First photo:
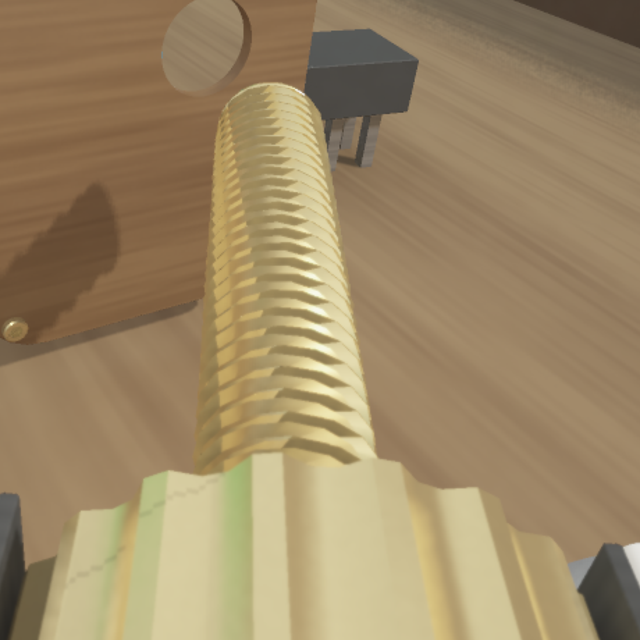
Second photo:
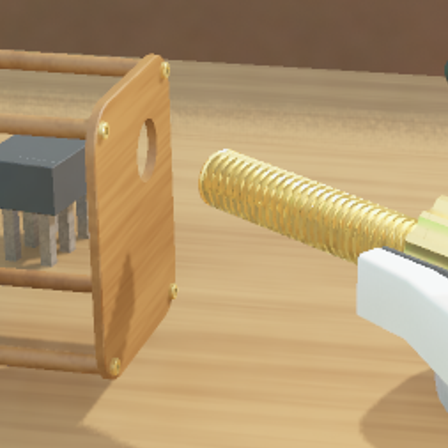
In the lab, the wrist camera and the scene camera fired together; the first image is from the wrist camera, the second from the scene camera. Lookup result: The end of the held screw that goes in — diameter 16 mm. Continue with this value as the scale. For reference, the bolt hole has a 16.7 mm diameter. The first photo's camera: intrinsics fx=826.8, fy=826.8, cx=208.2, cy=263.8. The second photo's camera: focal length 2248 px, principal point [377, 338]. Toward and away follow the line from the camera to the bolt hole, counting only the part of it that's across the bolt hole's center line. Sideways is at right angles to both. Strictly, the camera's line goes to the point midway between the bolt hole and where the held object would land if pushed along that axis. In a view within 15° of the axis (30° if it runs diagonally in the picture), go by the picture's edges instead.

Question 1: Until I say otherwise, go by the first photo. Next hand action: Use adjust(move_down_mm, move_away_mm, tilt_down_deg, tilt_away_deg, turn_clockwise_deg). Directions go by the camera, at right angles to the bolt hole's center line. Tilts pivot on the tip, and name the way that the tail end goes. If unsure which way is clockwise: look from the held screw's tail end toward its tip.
adjust(-4.8, -3.5, -19, 26, 0)
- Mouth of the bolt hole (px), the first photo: [207, 47]
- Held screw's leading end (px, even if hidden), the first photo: [269, 129]
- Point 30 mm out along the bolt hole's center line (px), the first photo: [317, 120]
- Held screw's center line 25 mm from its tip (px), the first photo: [273, 218]
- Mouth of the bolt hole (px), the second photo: [147, 150]
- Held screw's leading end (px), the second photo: [219, 177]
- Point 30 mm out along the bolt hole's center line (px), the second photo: [259, 158]
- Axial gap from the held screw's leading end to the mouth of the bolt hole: 19 mm
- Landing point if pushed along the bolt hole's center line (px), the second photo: [148, 172]
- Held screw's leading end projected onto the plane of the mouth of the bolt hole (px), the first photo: [205, 82]

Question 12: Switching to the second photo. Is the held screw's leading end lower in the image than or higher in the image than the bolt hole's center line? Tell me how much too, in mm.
6 mm lower

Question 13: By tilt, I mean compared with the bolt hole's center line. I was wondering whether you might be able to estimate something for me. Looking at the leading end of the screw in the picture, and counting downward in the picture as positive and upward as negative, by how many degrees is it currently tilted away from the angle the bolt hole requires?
-12°

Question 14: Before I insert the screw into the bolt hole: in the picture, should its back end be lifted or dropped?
Lifted
